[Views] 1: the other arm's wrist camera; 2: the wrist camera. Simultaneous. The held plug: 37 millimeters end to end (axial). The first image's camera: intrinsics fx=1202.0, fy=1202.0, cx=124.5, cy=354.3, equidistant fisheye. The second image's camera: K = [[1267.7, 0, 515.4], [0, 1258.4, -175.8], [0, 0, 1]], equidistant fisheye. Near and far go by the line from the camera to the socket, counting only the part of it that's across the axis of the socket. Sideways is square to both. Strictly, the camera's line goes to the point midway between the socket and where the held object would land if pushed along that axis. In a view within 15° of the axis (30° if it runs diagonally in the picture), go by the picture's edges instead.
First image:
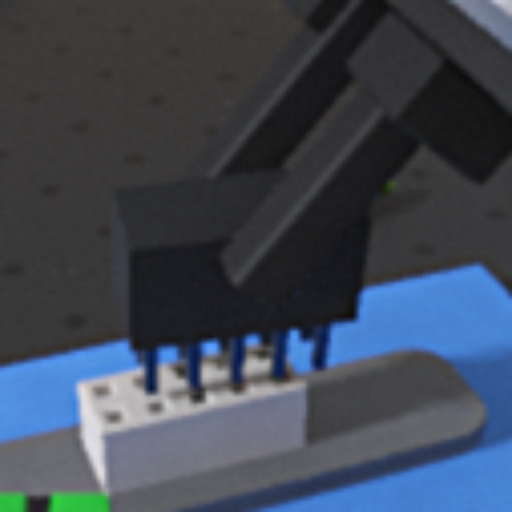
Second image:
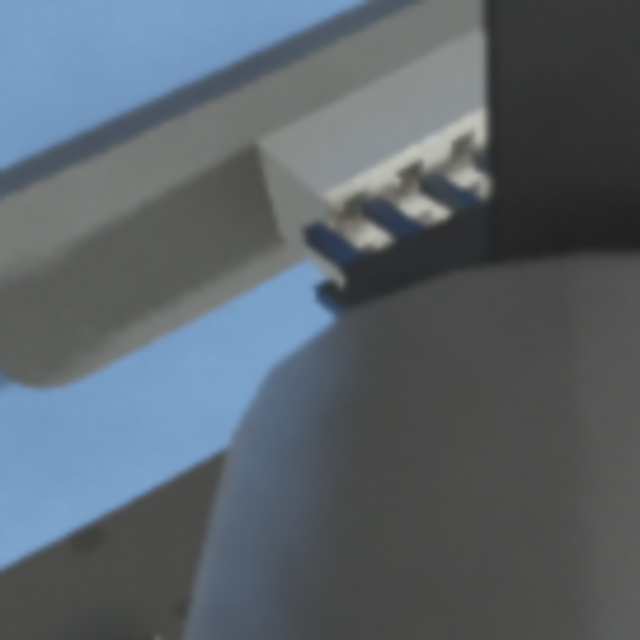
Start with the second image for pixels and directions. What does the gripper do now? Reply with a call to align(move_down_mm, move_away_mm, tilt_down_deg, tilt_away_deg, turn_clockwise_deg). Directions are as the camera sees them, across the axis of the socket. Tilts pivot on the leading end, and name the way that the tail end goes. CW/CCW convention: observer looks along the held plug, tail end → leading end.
align(-6.3, 4.1, 4, 6, -6)
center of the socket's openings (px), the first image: (192, 383)
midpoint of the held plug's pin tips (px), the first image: (230, 363)
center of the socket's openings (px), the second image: (466, 173)
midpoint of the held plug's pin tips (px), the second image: (431, 211)
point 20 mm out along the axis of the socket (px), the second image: (575, 247)
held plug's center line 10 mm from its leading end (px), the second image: (482, 241)
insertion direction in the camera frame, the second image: [-0.65, -0.24, 0.72]
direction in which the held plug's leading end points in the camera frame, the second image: [-0.63, -0.12, 0.77]
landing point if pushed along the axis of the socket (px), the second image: (418, 201)
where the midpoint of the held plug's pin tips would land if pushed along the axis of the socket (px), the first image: (230, 374)

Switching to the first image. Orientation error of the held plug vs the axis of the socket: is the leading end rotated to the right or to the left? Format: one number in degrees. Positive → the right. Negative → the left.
-2
